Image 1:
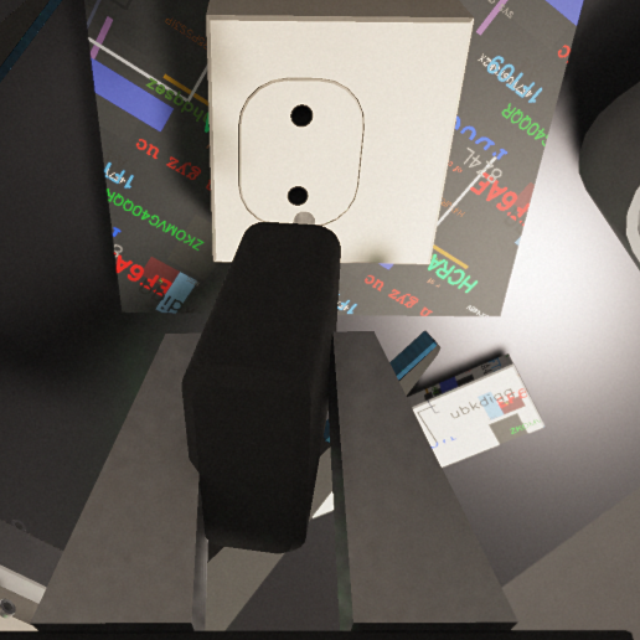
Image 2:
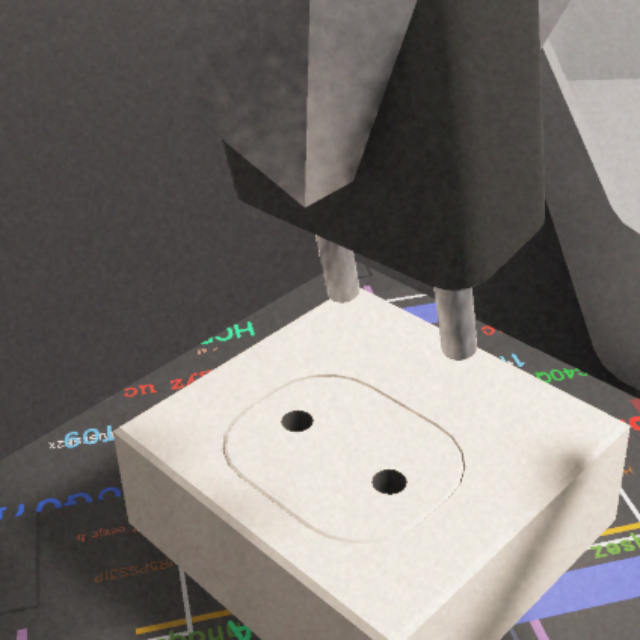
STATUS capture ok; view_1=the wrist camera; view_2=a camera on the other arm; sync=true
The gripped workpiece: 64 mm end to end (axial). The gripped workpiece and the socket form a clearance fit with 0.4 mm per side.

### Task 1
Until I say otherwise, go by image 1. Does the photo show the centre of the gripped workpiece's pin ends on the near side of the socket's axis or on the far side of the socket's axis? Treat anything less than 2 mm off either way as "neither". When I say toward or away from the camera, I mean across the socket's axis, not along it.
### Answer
Far side
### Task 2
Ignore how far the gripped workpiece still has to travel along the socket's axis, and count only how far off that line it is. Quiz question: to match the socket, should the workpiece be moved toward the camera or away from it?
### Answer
Toward it
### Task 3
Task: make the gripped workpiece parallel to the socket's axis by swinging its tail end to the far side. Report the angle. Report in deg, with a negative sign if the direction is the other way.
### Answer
1
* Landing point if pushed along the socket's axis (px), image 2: x=398, y=485
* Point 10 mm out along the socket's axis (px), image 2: x=339, y=398
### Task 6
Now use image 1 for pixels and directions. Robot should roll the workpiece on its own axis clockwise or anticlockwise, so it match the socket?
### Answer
clockwise
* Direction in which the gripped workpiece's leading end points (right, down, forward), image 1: [0.19, -0.62, 0.76]
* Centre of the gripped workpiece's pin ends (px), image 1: x=303, y=261
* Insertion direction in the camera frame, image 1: [0.01, -0.64, 0.77]
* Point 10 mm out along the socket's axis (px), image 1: x=301, y=175
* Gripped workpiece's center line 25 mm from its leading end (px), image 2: x=375, y=162
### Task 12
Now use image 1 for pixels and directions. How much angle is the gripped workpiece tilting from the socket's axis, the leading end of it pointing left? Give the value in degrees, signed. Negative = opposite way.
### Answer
-10
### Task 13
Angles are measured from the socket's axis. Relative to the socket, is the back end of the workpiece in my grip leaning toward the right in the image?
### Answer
No
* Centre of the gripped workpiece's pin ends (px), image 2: x=399, y=321
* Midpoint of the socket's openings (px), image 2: x=341, y=450
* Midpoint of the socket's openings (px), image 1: x=299, y=157
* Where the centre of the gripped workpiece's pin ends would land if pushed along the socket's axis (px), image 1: x=298, y=201
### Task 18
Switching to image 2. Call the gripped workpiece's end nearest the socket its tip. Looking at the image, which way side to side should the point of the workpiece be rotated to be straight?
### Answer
Left
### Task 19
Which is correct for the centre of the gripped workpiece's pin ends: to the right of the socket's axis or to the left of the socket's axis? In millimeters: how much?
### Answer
Right, 8.2 mm
